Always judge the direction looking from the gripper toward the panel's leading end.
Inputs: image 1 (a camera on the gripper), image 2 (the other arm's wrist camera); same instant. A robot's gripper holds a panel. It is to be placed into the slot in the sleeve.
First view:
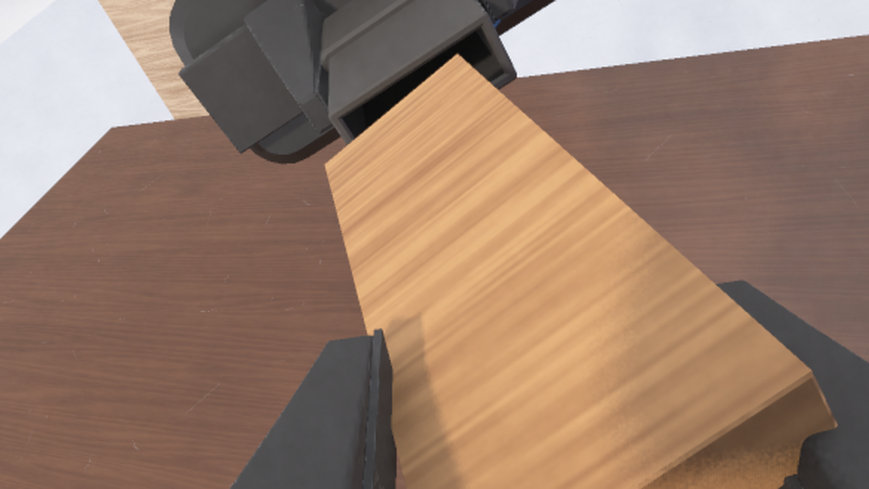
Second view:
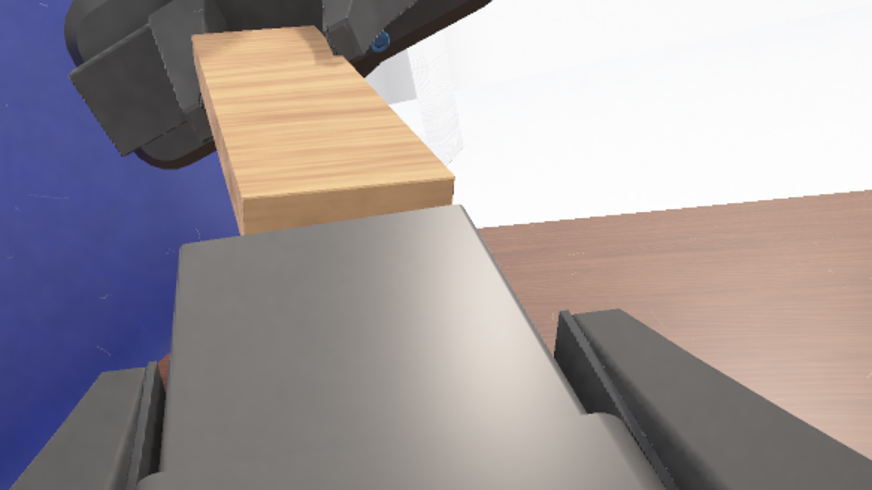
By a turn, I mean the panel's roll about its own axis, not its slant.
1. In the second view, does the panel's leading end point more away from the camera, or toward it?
Toward

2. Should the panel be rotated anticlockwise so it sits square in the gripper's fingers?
No

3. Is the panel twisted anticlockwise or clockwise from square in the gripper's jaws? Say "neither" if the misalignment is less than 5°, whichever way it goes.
Anticlockwise
